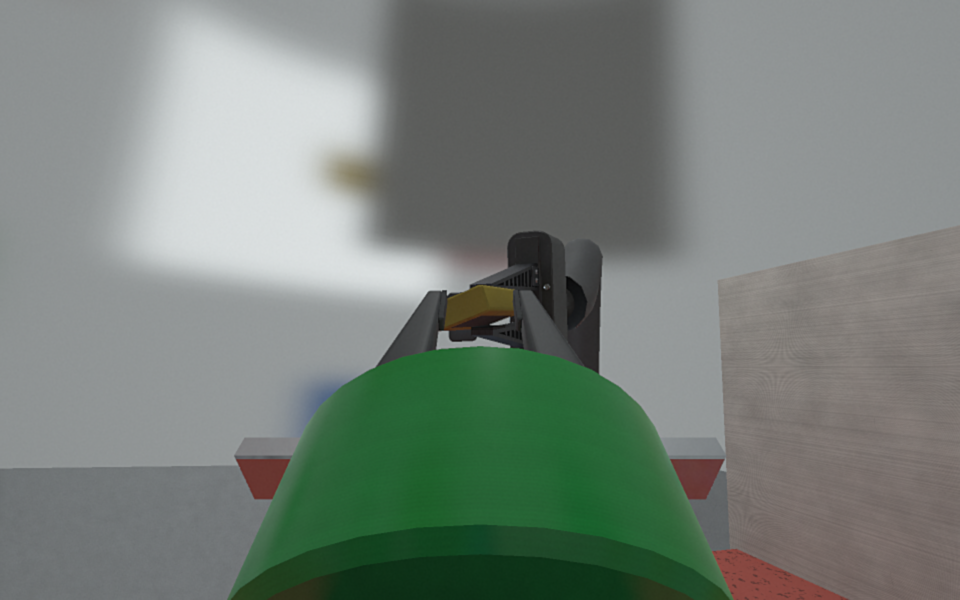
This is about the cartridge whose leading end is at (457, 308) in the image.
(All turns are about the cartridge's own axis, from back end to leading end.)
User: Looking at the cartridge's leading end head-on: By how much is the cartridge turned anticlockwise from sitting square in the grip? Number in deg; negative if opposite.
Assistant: 19

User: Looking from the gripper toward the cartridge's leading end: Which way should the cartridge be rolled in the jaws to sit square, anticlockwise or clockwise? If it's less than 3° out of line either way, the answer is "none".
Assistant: Anticlockwise

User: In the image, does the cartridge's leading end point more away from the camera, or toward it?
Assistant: Toward
